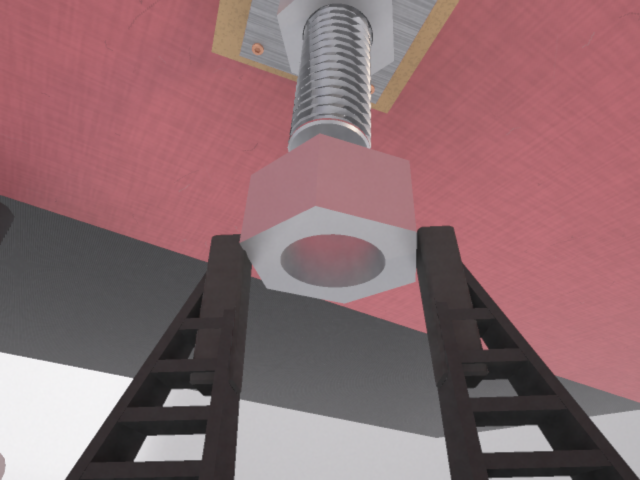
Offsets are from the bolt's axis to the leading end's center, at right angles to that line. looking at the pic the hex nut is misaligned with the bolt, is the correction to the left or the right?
to the left
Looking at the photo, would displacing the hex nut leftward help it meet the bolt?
Yes
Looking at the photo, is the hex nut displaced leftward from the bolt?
No
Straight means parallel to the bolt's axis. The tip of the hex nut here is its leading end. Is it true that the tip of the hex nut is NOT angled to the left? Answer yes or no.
no
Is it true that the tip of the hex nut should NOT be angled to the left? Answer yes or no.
yes
